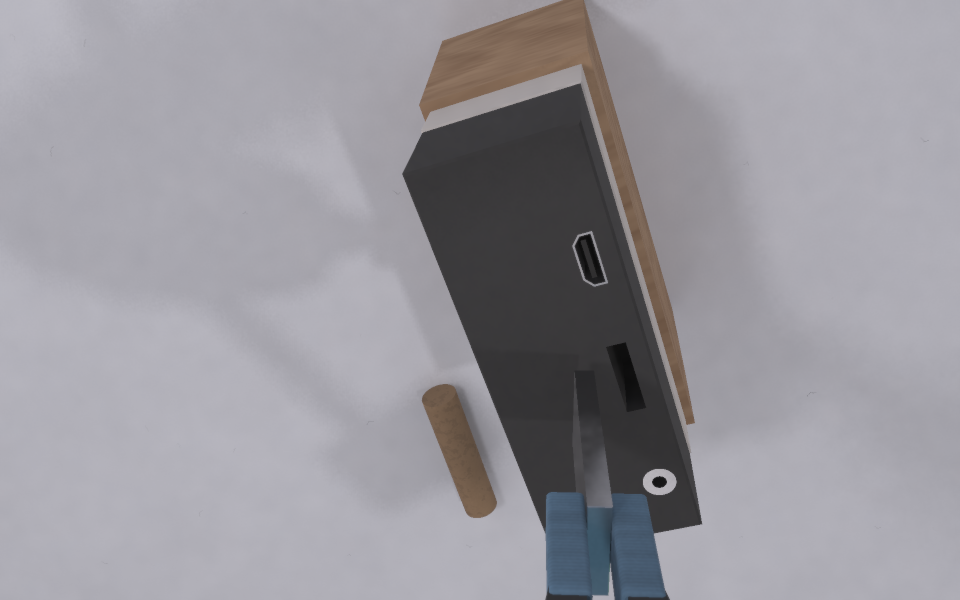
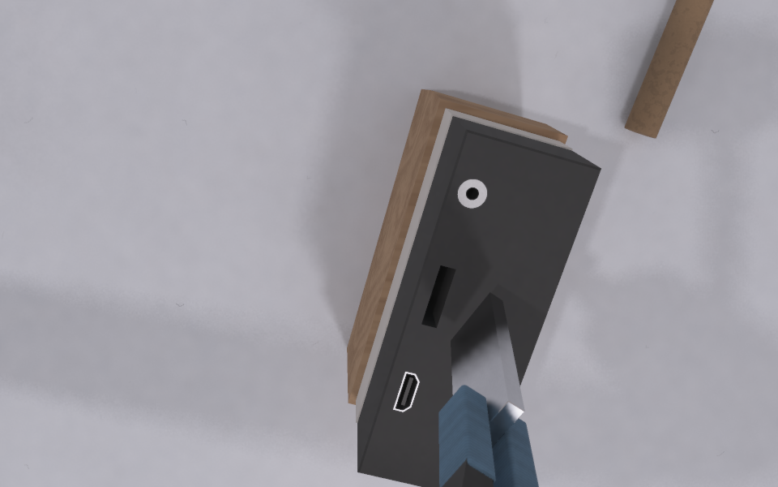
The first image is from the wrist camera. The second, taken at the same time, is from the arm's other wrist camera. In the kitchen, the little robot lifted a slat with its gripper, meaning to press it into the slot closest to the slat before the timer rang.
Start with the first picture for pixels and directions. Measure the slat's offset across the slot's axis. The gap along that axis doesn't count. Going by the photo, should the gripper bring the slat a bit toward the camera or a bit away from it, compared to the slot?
A bit toward the camera, 1.8 mm.

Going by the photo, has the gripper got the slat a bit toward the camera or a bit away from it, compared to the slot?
A bit away from the camera, 1.8 mm.

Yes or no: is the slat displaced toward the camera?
No

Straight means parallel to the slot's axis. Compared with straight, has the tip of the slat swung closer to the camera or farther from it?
farther

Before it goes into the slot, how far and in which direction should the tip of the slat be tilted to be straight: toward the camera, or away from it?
6° toward the camera

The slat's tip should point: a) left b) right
b

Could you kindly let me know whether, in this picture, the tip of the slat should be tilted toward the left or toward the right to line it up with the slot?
The tip should be tilted toward the right.

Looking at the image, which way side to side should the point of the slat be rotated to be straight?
Right

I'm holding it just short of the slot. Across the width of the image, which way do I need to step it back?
To the right.

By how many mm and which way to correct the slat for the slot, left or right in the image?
12.1 mm right

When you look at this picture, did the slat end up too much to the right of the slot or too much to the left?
left

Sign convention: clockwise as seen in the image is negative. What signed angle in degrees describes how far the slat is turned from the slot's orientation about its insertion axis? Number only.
-18

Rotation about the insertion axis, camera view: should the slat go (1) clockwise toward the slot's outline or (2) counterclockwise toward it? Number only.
2

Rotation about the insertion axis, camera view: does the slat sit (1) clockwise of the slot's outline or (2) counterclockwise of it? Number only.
1
